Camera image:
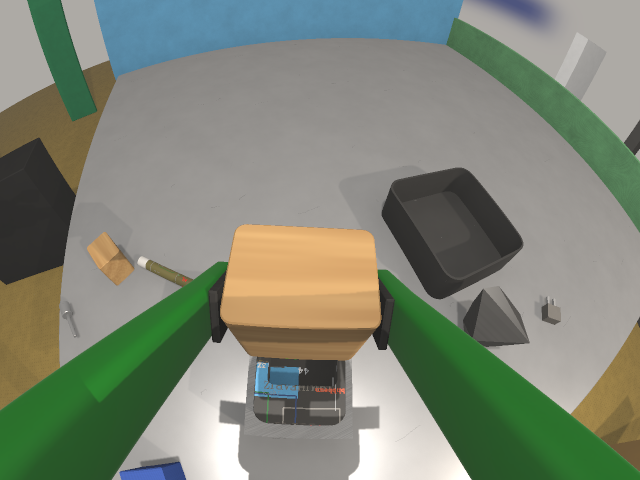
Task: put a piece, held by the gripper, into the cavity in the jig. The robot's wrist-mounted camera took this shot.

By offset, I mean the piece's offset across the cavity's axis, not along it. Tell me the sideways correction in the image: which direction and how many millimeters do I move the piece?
Right, 2 mm
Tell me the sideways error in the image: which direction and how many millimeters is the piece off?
Left, 2 mm
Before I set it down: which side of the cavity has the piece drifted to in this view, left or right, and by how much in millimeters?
Left, 2 millimeters
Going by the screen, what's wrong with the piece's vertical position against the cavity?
It's high
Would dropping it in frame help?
Yes
